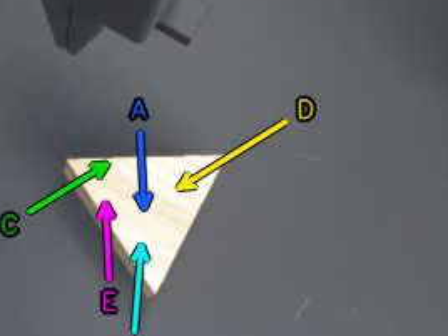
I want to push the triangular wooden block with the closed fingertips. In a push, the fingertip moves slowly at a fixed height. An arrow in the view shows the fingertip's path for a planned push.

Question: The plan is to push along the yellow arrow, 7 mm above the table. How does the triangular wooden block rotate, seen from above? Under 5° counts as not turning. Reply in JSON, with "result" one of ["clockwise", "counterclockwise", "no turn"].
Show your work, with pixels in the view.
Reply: The push goes from (285, 121) to (179, 187).
In the view, it goes mostly left.
The center of mass is at (145, 207).
The push's line passes through the center of mass.
Pushing left, through the center of mass, slides it with almost no turn.
Answer: {"result": "no turn"}
